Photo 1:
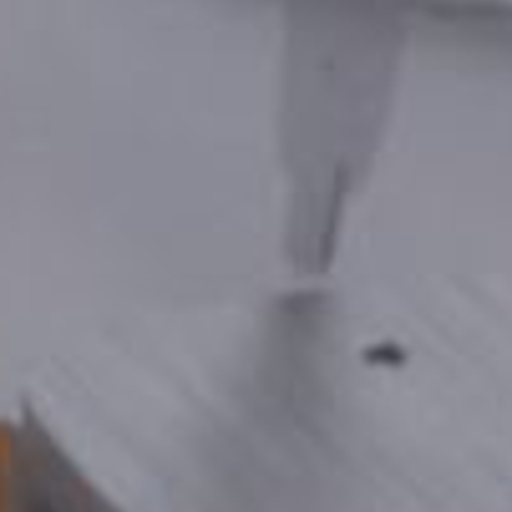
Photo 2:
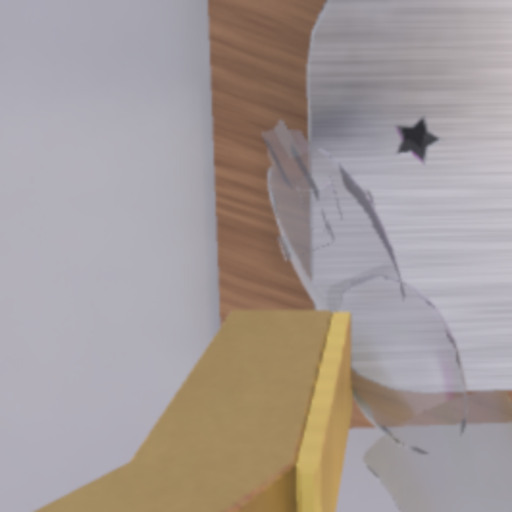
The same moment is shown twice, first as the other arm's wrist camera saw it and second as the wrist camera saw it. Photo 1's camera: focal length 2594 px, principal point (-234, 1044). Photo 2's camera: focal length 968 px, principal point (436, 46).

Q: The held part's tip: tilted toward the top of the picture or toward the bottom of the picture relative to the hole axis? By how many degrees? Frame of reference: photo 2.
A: Up, 10°
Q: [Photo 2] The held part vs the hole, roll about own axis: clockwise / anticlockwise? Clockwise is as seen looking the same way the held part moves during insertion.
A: Anticlockwise
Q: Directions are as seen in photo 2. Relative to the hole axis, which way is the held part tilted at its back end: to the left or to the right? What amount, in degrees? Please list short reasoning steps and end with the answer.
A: Tip at (280, 137)
50 mm back along its center line: (390, 341)
If it were straight, that would be at (231, 272)
The difference has a component of 155.4 px to the right
At about 10.37 px/mm, that's 155.4 / 10.37 = 15.0 mm
Its back end leans asin(15.0 / 50) = 17° that way, so its tip points to the left
Answer: Right, 17°
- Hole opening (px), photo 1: (384, 352)
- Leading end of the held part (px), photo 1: (307, 262)
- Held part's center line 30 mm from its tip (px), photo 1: (343, 40)
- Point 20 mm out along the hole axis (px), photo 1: (419, 167)
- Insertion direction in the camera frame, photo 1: [-0.01, 0.75, 0.67]
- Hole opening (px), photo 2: (416, 140)
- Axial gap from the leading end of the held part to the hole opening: 1.1 mm
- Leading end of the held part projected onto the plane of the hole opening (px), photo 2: (280, 135)
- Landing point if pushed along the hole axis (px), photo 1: (306, 271)
